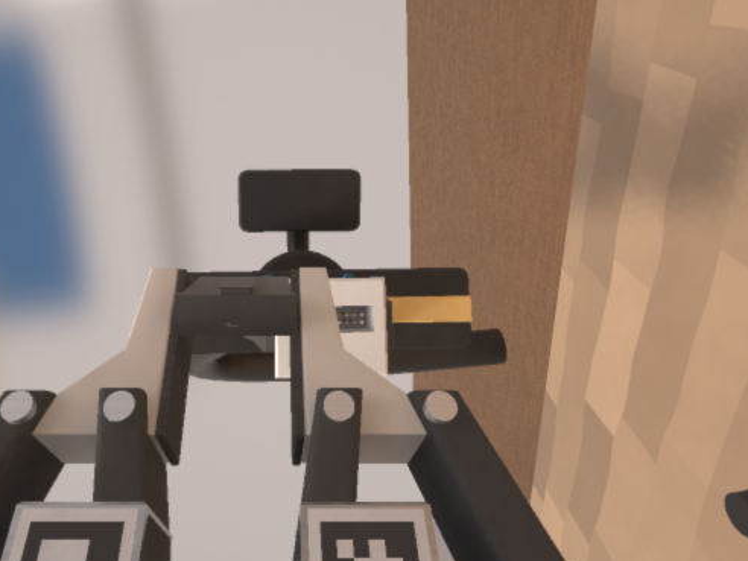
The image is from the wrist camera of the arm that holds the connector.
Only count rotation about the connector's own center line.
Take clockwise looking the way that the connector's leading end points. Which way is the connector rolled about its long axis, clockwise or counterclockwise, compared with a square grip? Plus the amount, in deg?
0.0°
